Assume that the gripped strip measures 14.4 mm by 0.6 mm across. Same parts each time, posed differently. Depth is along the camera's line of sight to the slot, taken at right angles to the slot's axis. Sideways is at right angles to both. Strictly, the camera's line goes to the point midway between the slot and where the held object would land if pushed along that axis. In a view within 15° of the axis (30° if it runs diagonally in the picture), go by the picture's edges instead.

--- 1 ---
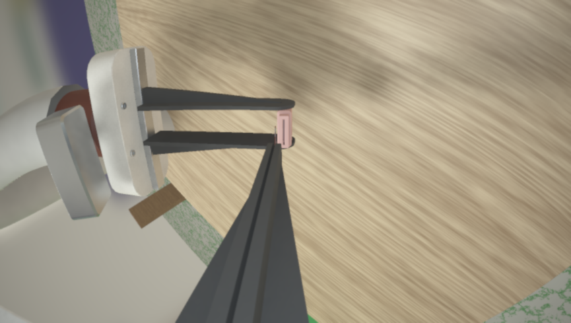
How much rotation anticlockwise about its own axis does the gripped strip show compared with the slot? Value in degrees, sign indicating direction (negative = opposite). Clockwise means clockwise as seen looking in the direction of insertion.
0.0
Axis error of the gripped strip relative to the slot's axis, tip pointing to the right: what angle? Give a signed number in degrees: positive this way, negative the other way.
-4.0
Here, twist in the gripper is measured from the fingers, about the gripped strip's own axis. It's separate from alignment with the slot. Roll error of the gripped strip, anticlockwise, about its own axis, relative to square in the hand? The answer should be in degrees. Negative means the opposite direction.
0.0

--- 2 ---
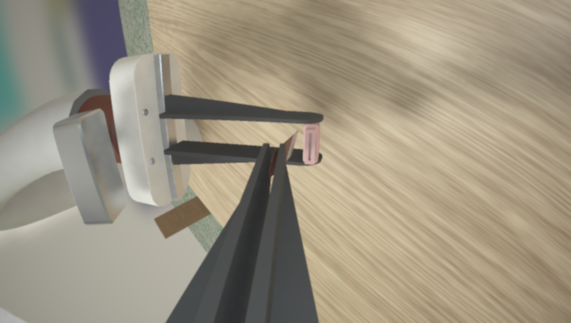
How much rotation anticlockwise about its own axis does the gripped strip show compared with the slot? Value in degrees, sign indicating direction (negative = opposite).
-15.1
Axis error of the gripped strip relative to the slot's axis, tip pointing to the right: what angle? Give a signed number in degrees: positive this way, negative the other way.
8.4
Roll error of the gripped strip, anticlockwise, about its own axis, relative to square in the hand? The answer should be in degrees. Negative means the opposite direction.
-15.4

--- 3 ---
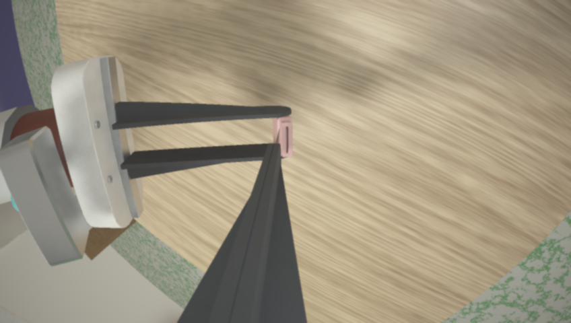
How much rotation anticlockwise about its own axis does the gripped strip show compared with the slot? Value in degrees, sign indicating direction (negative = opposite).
-0.8
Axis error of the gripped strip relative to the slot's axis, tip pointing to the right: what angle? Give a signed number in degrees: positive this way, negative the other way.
11.5
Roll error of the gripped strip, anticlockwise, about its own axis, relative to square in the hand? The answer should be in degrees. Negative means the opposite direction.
0.0
